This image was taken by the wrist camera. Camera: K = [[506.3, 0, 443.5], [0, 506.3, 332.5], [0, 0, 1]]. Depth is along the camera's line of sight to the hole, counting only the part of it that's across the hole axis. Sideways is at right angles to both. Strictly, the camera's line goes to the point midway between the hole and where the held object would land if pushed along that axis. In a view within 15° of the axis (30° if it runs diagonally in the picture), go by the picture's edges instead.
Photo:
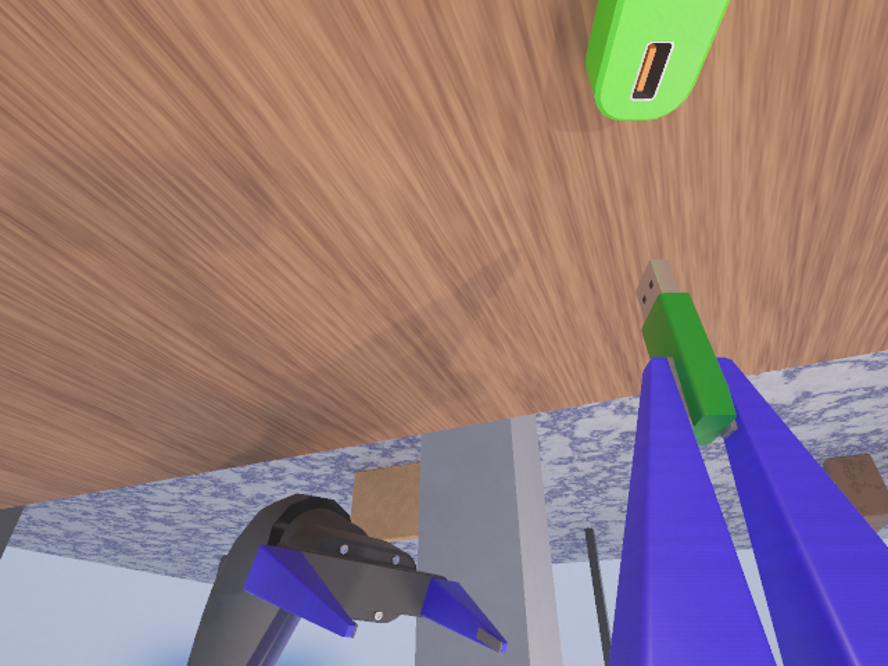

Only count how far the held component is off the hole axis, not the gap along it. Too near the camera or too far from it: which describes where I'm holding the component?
Too far from it.
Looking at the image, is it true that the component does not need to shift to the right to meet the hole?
No
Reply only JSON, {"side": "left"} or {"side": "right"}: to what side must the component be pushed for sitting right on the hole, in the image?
{"side": "right"}
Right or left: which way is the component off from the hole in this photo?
It's off to the left.
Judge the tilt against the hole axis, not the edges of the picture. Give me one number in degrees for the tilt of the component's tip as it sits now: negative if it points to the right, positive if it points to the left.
+2°
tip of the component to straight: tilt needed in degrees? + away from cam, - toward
-3°
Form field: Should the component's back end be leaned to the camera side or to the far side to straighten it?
The back end should be leaned 3° to the far side.
